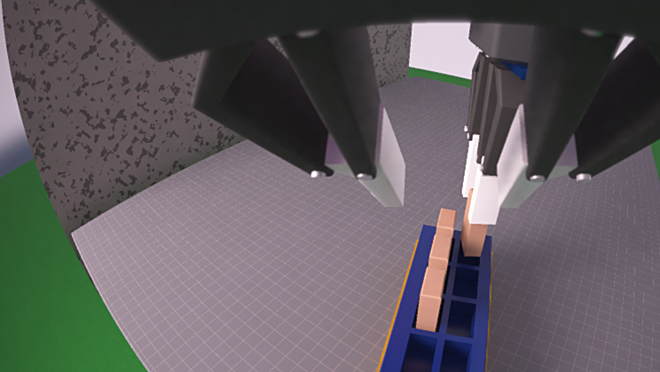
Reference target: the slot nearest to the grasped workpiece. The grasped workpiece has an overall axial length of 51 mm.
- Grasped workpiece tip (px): (469, 247)
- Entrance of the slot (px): (469, 252)
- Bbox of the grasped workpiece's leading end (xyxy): [461, 237, 478, 256]
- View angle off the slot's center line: 49.9 degrees
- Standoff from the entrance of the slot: 7.1 mm
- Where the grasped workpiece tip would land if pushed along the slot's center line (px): (468, 253)
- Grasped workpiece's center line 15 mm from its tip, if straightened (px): (472, 233)

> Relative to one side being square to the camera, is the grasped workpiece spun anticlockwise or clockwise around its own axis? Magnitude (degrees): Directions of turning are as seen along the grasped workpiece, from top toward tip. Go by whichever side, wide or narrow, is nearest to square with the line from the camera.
16.1 degrees anticlockwise

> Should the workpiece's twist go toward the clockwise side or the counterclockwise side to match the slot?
clockwise

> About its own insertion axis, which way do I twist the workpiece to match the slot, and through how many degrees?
Clockwise, through 12.1 degrees.

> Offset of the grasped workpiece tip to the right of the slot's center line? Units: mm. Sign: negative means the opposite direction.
-0.7

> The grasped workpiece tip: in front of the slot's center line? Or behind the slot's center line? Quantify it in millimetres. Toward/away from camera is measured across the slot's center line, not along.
1.1 mm in front
